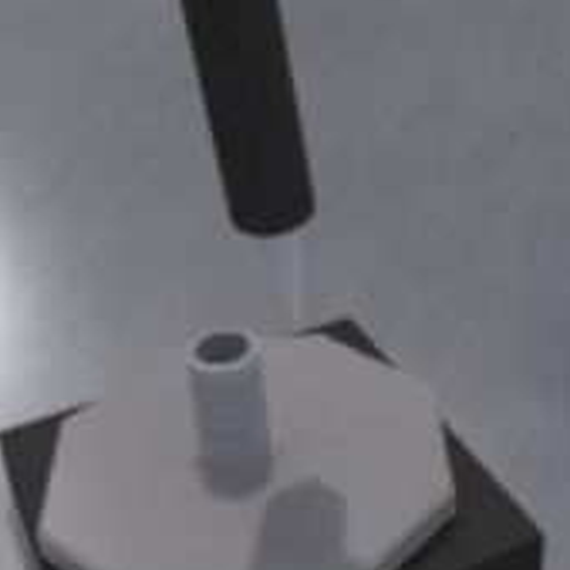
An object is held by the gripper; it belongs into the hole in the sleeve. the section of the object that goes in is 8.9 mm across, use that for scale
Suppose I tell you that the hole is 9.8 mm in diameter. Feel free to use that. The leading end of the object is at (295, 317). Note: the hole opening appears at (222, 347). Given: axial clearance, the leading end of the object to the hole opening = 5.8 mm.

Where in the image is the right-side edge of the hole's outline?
(250, 344)

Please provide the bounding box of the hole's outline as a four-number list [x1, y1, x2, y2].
[193, 331, 250, 364]

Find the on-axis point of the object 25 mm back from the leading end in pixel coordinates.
(269, 191)

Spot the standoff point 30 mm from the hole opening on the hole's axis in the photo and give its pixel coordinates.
(201, 196)

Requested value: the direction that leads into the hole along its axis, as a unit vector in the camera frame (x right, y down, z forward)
[0.02, 0.86, 0.51]

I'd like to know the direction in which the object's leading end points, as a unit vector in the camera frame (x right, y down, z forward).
[0.11, 0.84, 0.53]

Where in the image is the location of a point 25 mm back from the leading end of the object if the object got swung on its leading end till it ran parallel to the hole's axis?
(282, 189)

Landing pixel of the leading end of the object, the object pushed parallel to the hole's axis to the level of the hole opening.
(297, 345)

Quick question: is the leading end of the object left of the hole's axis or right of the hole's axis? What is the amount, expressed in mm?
13.0 mm right

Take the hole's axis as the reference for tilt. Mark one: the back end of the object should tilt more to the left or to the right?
right

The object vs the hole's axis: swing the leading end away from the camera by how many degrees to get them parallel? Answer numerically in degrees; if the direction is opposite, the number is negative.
-0.3

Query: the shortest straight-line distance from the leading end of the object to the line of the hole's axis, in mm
13.1
